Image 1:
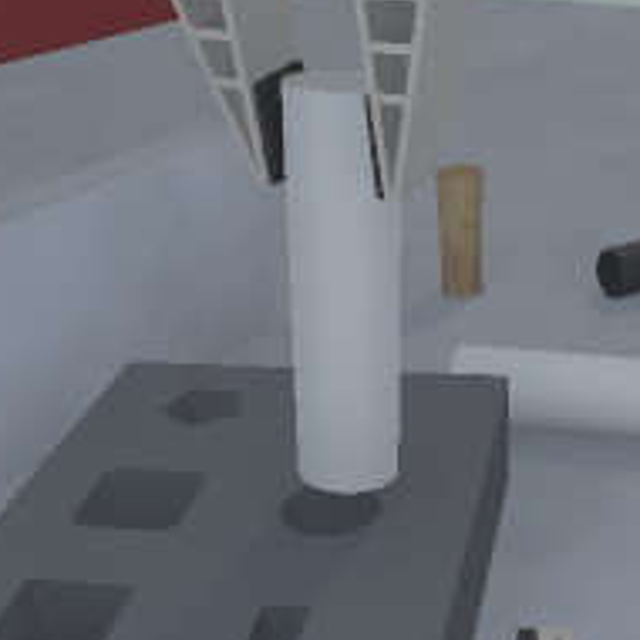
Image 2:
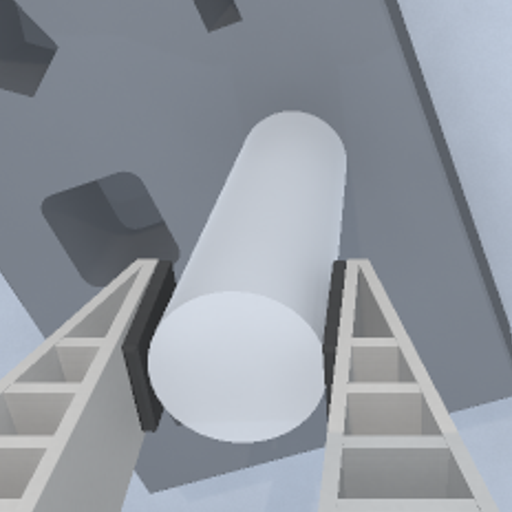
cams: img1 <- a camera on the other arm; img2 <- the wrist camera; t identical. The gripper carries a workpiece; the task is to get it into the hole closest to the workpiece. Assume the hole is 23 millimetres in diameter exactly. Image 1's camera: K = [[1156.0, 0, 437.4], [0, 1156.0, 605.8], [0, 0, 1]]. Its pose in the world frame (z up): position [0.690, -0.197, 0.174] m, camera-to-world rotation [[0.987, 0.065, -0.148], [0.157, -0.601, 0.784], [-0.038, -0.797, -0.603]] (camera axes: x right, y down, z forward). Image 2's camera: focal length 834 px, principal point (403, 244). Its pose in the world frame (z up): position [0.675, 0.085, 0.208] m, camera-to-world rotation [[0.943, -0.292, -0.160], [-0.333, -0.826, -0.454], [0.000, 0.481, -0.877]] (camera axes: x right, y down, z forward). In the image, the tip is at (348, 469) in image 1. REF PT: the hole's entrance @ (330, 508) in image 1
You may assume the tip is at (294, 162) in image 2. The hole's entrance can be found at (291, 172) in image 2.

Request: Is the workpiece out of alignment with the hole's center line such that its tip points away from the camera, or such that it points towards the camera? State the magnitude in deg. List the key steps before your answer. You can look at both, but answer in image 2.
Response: If it were straight, the workpiece would be seen about 24° from end-on
It's seen about 19° from end-on
Its rear end leans 24 - 19 = 5° towards the camera, so its tip points away from the camera
Answer: Away, 5 degrees
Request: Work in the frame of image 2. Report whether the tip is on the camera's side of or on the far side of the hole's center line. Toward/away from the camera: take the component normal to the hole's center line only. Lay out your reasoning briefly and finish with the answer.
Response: Image 2: tip at (294, 162), hole at (291, 172)
Image 1: tip at (348, 469), hole at (330, 508)
Let g be the gap along the axis, d the offset away from image 2's camera, and s the offset to the right in image 2
s ≈ 0.0 mm
In image 2 it looks -2.4 mm out along the axis: 0.42 g + 0.91 d = -2.4
In image 1 it looks 8.5 mm out along the axis: 0.85 g - 0.31 d - 0.43 s = 8.5
Solving: g = 7.7 mm, d = -6.2 mm
Answer: Camera's side
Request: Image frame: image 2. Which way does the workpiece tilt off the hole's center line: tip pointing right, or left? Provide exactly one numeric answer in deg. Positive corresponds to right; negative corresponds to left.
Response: 0
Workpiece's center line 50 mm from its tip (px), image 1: (344, 250)
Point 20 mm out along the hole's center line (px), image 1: (321, 431)
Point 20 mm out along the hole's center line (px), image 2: (279, 211)
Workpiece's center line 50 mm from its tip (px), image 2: (267, 261)
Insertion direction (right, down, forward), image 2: [0.00, -0.48, 0.88]
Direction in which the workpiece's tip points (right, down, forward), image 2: [-0.03, -0.41, 0.91]
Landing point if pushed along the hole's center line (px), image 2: (298, 148)
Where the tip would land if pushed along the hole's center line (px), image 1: (351, 498)
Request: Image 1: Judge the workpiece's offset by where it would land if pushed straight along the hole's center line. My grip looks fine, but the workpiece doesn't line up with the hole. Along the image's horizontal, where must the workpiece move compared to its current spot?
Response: To the left of it.
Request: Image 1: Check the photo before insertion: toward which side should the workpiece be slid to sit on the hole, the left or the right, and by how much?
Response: The left, 5.1 mm
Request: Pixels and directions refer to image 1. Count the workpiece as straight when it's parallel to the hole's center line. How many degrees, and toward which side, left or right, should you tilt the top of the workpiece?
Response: 4 degrees, left
